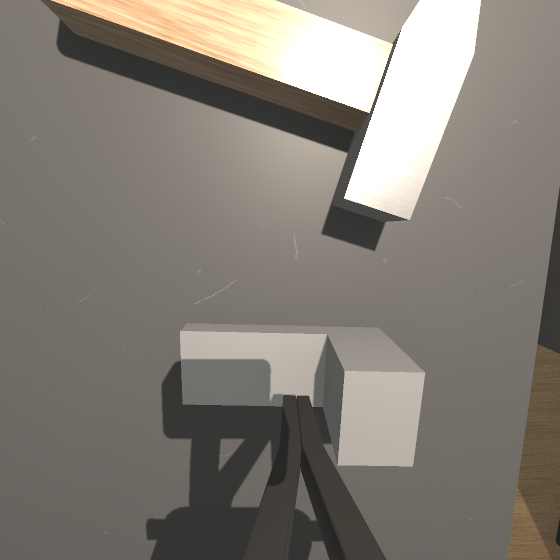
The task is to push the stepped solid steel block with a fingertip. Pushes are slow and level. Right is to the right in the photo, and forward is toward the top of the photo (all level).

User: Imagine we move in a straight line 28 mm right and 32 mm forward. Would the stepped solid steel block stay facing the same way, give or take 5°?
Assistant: No.

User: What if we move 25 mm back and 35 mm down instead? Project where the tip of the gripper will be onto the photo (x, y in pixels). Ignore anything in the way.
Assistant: (291, 406)

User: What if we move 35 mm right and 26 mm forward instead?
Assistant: (377, 351)
